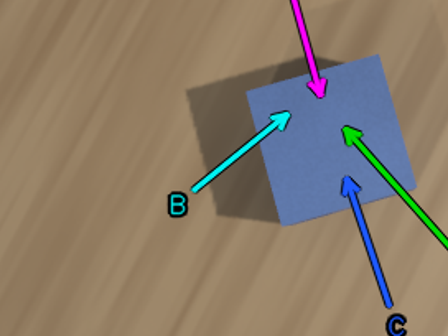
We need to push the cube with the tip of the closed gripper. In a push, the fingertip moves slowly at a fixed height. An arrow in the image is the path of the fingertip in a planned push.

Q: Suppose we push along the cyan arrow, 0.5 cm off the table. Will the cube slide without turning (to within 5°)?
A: No
